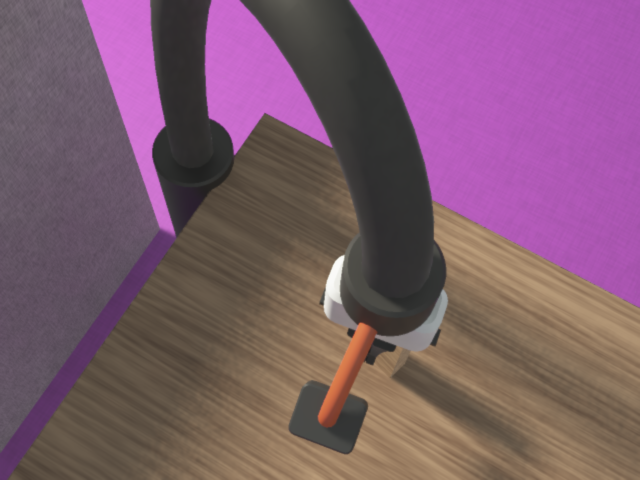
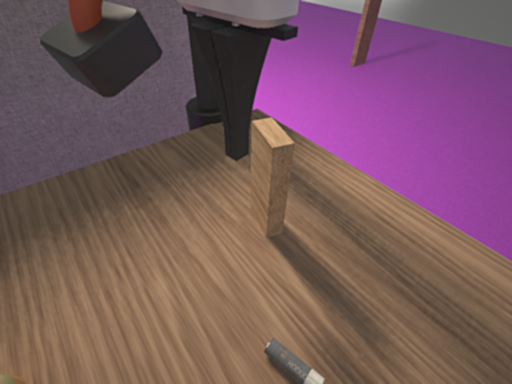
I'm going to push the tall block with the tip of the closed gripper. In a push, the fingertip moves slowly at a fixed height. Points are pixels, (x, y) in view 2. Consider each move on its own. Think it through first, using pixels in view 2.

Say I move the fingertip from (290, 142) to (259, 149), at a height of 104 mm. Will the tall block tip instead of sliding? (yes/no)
Center of mass: (268, 182)
The push is 104 mm up, and the edge of the base is 12 mm past the center of mass.
Tipping takes table friction over about 0.1, and most tables have more.
Answer: yes

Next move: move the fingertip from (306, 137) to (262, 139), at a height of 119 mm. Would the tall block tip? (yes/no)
Center of mass: (268, 182)
The push is 119 mm up, and the edge of the base is 12 mm past the center of mass.
Tipping takes table friction over about 0.1, and most tables have more.
Answer: yes
